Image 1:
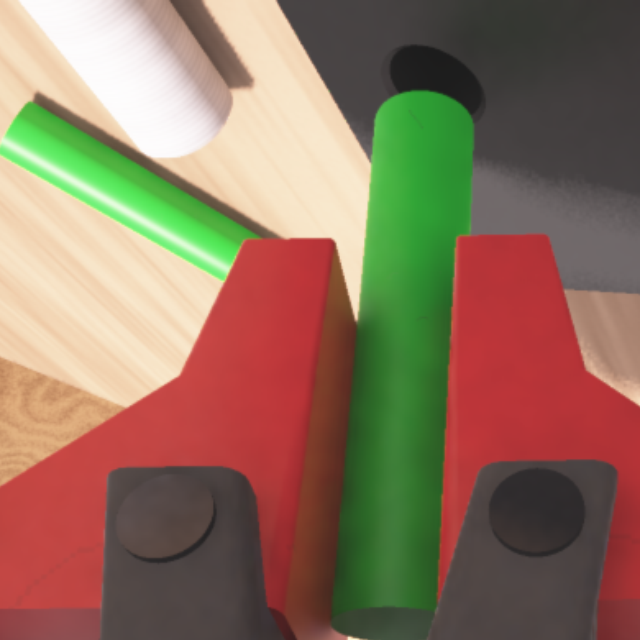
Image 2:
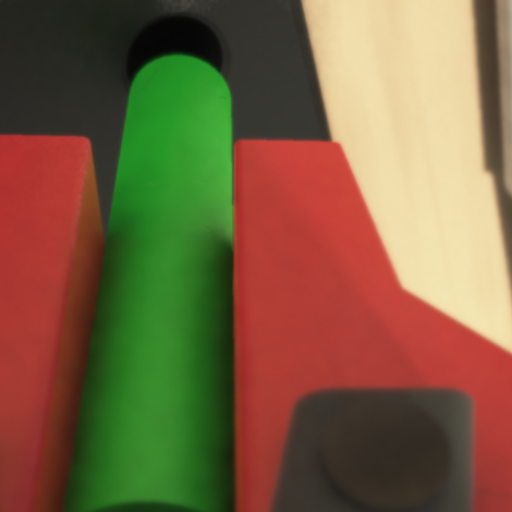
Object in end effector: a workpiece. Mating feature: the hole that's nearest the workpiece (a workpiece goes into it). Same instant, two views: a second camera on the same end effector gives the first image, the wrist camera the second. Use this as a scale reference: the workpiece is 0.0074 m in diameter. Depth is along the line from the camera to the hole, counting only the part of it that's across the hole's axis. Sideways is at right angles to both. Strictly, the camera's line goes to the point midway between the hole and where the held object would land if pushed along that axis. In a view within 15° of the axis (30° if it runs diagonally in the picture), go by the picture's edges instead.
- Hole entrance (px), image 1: (433, 88)
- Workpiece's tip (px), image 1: (424, 126)
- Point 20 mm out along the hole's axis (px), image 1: (335, 290)
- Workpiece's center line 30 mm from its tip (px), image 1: (402, 490)
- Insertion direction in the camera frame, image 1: [0.29, -0.84, 0.47]
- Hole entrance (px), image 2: (177, 66)
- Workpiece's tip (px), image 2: (180, 102)
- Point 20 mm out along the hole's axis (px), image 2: (262, 215)
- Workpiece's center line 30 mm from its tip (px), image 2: (159, 402)
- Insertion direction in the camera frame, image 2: [-0.36, -0.65, 0.67]
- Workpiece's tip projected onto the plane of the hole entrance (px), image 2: (165, 74)
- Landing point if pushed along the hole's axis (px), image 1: (443, 86)
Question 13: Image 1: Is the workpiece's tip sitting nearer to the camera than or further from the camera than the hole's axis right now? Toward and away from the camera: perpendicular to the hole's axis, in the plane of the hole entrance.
Nearer
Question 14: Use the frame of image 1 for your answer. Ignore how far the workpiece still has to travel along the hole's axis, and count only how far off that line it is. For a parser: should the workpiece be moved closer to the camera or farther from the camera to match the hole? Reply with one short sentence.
It should be moved farther from the camera.
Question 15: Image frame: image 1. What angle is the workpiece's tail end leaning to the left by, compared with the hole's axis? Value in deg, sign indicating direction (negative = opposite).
-16
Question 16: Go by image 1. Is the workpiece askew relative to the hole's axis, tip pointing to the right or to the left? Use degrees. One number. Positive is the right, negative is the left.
-16
